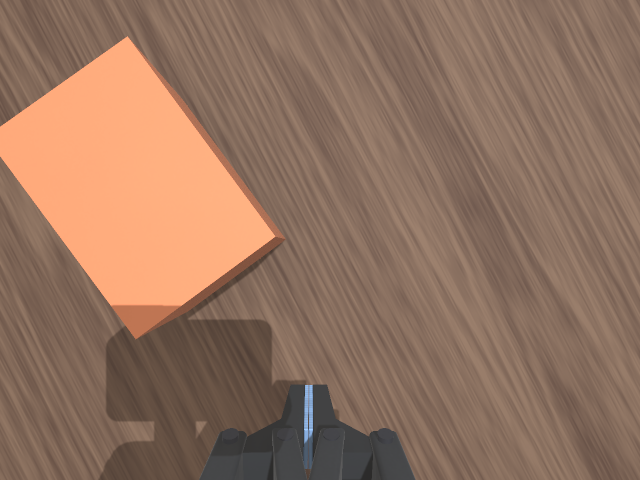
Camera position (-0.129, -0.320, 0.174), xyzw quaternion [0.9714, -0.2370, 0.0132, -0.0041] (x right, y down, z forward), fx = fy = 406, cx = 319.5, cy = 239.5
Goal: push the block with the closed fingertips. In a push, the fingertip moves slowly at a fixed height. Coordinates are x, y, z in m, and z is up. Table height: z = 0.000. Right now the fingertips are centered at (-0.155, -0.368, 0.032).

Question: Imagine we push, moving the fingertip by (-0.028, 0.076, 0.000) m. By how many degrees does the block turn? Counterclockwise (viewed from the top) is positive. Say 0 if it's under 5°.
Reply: -27
